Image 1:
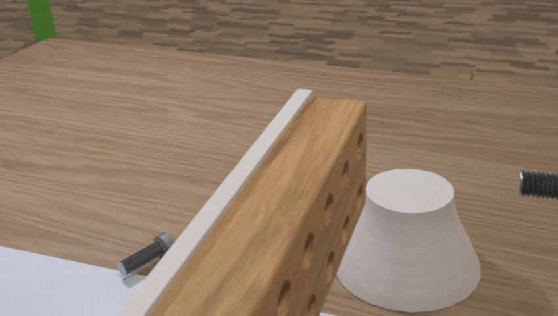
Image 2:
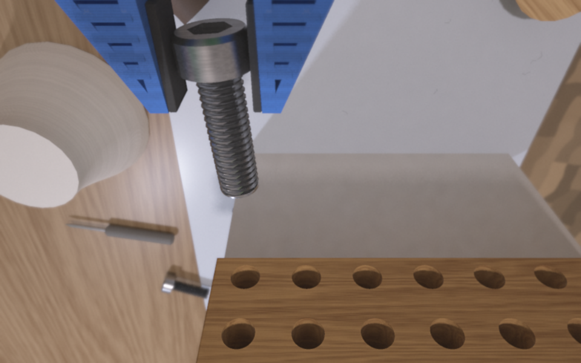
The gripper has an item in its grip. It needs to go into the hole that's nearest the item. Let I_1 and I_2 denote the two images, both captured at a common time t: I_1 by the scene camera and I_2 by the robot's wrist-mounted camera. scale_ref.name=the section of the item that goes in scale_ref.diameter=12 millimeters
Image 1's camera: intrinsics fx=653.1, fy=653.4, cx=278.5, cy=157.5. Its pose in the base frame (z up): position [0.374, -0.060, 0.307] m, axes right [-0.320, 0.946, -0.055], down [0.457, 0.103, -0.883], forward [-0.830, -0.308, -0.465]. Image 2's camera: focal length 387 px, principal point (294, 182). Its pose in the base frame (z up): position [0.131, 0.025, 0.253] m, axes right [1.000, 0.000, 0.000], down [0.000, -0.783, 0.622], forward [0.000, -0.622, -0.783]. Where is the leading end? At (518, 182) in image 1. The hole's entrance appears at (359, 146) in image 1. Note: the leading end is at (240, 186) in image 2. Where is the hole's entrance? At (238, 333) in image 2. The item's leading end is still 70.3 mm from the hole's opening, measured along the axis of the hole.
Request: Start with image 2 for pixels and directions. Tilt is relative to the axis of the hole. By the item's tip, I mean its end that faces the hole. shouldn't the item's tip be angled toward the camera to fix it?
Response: no
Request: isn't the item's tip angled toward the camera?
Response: yes
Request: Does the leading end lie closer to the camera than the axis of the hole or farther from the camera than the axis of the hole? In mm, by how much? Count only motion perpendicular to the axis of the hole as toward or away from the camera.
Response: farther, 5.3 mm
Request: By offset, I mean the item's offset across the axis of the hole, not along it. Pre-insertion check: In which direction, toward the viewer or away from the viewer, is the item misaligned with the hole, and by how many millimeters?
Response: Away from the viewer, 5.3 mm
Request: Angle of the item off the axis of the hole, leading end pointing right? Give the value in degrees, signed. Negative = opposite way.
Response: 3.4
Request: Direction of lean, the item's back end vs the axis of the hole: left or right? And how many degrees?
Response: left, 3.4°
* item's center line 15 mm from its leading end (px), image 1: (556, 186)
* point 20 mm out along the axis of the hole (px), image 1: (403, 150)
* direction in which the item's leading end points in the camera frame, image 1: [-0.97, -0.09, 0.25]
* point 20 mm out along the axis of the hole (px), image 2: (233, 304)
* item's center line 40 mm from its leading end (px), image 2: (215, 55)
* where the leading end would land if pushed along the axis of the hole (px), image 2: (254, 318)
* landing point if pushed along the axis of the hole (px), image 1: (356, 165)
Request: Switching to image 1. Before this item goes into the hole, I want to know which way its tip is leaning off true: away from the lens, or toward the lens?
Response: Toward the lens
